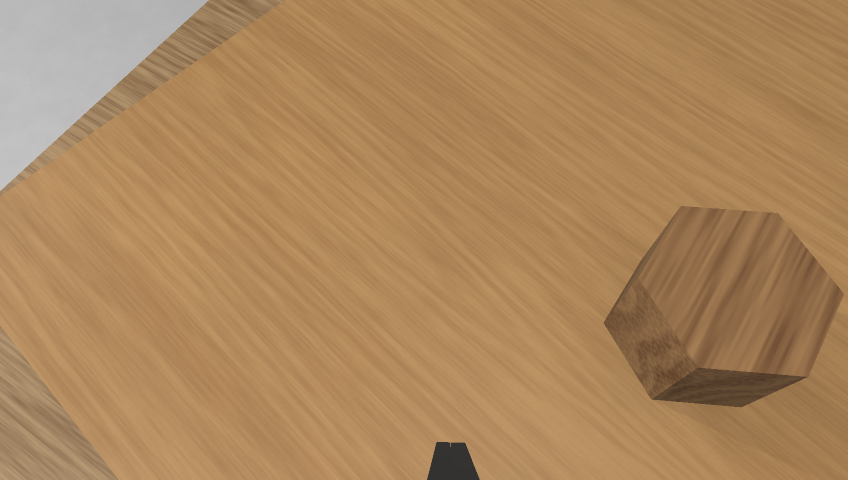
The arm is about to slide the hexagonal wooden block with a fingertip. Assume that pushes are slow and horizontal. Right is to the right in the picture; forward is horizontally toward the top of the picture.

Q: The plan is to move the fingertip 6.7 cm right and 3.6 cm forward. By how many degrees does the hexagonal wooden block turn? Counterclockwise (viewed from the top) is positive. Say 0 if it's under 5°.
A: 0

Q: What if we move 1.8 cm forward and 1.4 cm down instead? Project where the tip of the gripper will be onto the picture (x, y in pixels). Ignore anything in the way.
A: (447, 402)

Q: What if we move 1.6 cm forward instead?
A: (449, 398)
